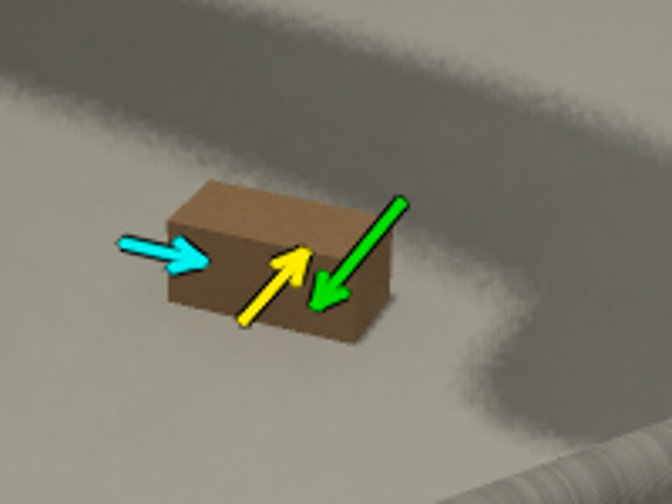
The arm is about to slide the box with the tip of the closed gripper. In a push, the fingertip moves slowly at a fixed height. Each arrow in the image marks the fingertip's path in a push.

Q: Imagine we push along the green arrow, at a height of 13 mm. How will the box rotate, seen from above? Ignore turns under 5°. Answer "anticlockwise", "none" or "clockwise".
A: clockwise
